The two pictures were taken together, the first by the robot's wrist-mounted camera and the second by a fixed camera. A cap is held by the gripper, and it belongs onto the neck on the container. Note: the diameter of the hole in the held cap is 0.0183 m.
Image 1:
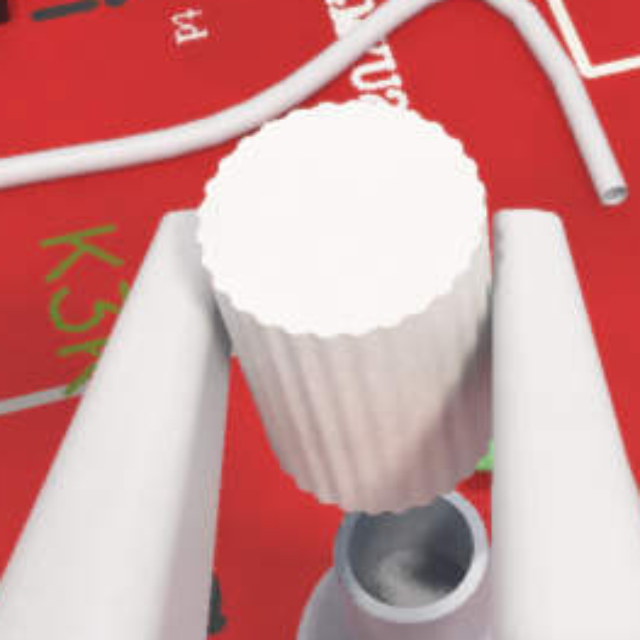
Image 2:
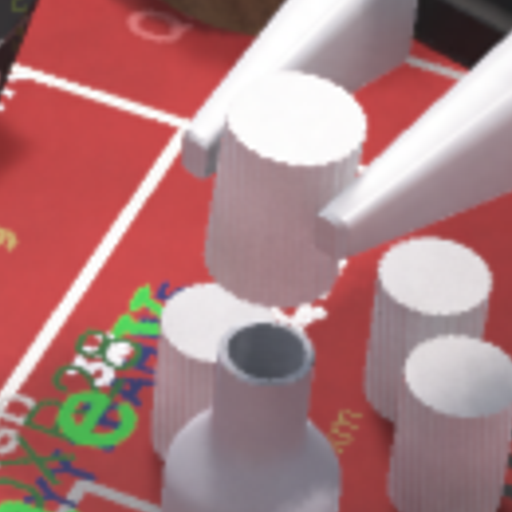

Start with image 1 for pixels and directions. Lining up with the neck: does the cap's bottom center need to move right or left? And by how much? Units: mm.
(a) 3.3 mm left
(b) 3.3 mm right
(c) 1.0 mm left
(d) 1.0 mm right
d

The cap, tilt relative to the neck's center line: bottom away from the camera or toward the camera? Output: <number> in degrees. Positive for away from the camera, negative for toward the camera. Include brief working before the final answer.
Bottom at (384, 405)
30 mm back along its center line: (344, 226)
If it were straight, that would be at (361, 220)
The difference has a component of 3.2 px toward the camera
At about 10.13 px/mm, that's 3.2 / 10.13 = 0.3 mm
Its top leans asin(0.3 / 30) = 1° that way, so its bottom points away from the camera
Final answer: 1

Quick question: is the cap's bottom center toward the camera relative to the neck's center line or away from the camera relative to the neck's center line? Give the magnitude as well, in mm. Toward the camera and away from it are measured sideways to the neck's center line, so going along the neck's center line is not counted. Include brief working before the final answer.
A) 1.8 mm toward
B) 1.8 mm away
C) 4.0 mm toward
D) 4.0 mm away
Image 1: bottom at (384, 405), neck at (410, 547)
Image 2: bottom at (271, 261), neck at (266, 350)
Let g be the gap along the axis, d the offset away from image 1's camera, and s the offset to the right in image 1
s ≈ -1.0 mm
In image 1 it looks 13.6 mm out along the axis: 0.41 g + 0.91 d + 0.01 s = 13.6
In image 2 it looks 14.8 mm out along the axis: 0.72 g - 0.62 d + 0.3 s = 14.8
Solving: g = 24.4 mm, d = 4.0 mm
Final answer: D

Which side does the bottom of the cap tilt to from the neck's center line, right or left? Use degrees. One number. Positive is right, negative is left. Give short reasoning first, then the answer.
Bottom at (384, 405)
30 mm back along its center line: (344, 226)
If it were straight, that would be at (361, 220)
The difference has a component of 17.2 px left
At about 12.65 px/mm, that's 17.2 / 12.65 = 1.4 mm
Its top leans asin(1.4 / 30) = 3° that way, so its bottom points right
Final answer: 3

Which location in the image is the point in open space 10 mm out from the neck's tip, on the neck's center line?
(406, 507)

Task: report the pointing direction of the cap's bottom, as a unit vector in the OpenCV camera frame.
[0.04, 0.56, 0.83]

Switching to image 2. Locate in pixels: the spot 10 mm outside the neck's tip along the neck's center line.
(271, 308)

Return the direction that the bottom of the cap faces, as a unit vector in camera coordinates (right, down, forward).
[-0.10, 0.79, 0.61]

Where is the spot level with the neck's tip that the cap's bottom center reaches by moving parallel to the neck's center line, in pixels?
(259, 366)

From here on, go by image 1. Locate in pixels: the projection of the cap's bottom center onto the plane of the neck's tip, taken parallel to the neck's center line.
(397, 514)

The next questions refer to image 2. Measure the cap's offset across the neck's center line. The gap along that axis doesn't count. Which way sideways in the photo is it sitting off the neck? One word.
left
